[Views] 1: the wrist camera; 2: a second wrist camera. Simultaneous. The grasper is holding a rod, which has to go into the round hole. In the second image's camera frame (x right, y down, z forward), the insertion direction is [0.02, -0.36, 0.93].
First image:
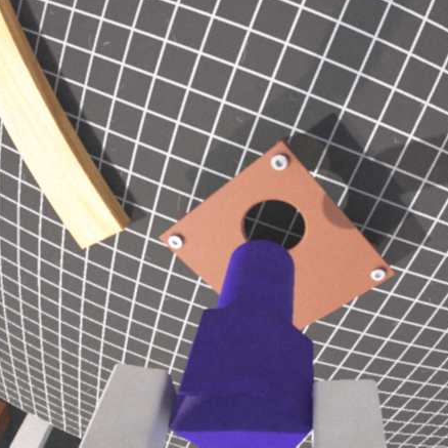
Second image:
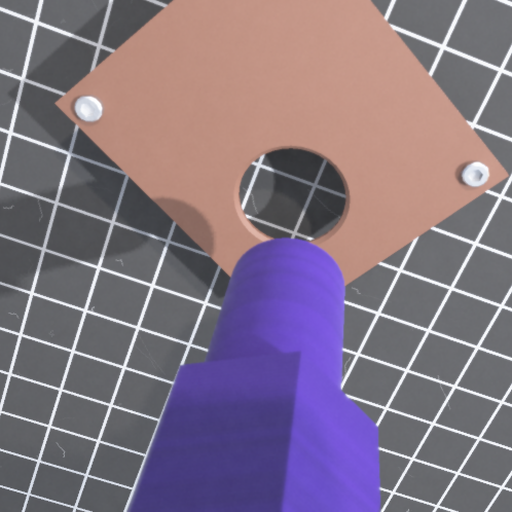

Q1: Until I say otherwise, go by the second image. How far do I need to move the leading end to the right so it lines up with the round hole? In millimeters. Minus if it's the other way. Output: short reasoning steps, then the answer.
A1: Leading end at [287, 287], round hole at [291, 199]
Gap along the axis ≈ 29.9 mm
Pushed straight in, it lands at [300, 210]
Its miss has a component of 10.8 px to the right
Scale that way ≈ 4.38 px/mm
Offset = 10.8 / 4.38 = 2.5 mm
Answer: -2.5
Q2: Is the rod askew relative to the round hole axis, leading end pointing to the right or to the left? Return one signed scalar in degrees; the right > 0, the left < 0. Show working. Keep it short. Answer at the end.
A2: Leading end at [287, 287]
30 mm back along its center line: [266, 410]
If it were straight, that would be at [266, 410]
The difference has a component of 0.0 px to the left
At about 6.88 px/mm, that's 0.0 / 6.88 = 0.0 mm
Its rear end leans asin(0.0 / 30) = 0° that way
Answer: 0
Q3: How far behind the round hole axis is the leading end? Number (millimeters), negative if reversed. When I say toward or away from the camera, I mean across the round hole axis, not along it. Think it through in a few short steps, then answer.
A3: The second image: leading end at [287, 287], round hole at [291, 199]
The first image: leading end at [261, 267], round hole at [274, 228]
Let g be the gap along the axis, d the offset away from the second image's camera, and s the offset to the right in the second image
s ≈ 2.5 mm
In the second image it looks 16.3 mm out along the axis: 0.48 g + 0.88 d - 0.01 s = 16.3
In the first image it looks 13.2 mm out along the axis: 0.51 g - 0.86 d - 0.04 s = 13.2
Solving: g = 29.9 mm, d = 2.3 mm
Answer: +2.3
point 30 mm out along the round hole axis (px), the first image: [268, 274]
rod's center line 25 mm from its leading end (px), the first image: [253, 320]
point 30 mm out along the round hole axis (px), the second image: [276, 275]
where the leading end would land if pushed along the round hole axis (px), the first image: [269, 222]
